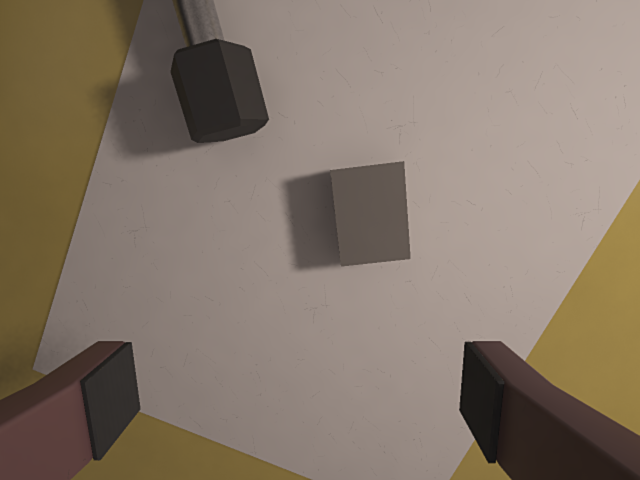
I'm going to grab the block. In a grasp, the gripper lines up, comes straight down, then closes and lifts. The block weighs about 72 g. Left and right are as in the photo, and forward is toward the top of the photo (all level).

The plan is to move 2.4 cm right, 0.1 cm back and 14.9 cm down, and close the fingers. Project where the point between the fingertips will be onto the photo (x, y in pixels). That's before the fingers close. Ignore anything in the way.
[346, 259]

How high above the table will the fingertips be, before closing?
0.8 cm

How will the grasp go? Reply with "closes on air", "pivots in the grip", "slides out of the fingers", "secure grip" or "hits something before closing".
secure grip
